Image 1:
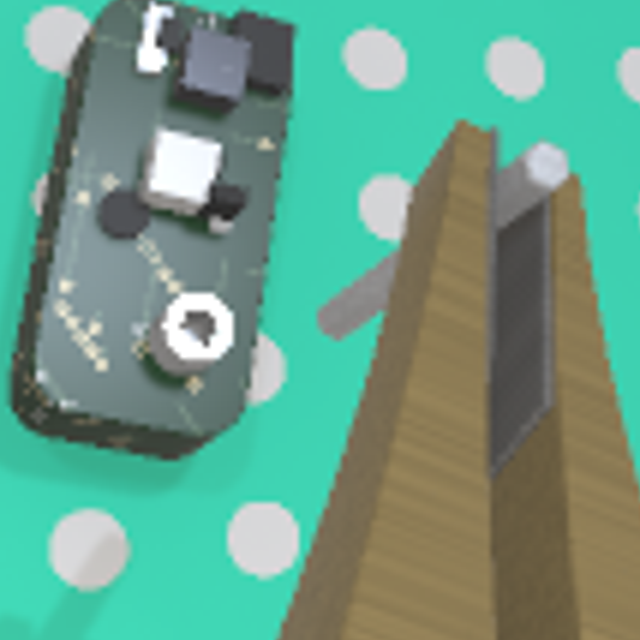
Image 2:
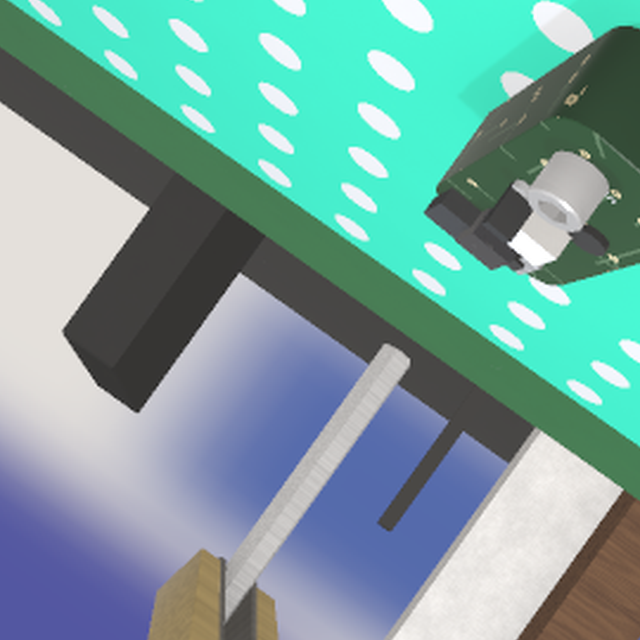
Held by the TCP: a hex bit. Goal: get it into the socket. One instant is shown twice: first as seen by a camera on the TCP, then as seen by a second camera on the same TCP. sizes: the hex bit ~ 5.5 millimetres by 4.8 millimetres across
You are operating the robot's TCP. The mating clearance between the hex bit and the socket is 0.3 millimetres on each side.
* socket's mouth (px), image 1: (199, 326)
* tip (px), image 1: (334, 320)
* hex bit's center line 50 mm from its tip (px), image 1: (504, 196)
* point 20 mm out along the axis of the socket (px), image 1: (243, 287)
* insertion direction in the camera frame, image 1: [-0.44, 0.32, 0.84]
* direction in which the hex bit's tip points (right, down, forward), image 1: [-0.44, 0.32, 0.84]
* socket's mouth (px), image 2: (552, 212)
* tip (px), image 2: (398, 353)
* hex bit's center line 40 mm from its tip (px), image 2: (244, 567)
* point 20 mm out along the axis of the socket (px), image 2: (479, 315)
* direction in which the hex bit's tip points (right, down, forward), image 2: [0.58, -0.81, 0.01]
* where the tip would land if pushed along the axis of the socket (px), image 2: (529, 170)
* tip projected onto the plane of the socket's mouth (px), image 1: (249, 383)

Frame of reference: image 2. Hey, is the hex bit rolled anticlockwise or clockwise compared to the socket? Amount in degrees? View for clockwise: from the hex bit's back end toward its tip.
Can't tell exactly from this view: somewhere between 25 deg clockwise and 6 deg anticlockwise. I'd look again from closer, or from another side.

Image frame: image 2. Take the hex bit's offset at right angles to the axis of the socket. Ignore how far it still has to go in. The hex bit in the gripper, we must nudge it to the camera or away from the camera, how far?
Away from the camera, 8.2 mm.

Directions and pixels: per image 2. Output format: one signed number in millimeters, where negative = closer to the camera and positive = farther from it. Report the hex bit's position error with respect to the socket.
-8.2

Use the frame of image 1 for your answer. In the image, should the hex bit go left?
Yes

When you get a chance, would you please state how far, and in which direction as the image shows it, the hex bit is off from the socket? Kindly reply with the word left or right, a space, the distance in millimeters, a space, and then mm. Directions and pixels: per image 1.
right 7.7 mm
